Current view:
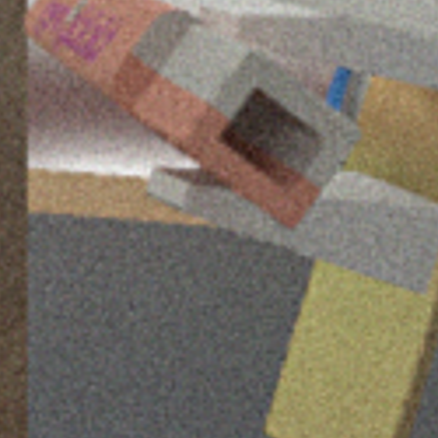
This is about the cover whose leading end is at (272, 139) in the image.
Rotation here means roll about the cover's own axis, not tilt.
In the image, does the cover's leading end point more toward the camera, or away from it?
toward
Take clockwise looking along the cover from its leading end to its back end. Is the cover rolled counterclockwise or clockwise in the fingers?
clockwise
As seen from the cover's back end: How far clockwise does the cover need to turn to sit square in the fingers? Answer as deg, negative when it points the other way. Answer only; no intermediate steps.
+21
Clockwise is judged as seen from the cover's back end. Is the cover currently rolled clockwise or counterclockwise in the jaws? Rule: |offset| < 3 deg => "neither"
counterclockwise
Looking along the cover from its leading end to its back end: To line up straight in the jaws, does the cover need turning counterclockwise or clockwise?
counterclockwise
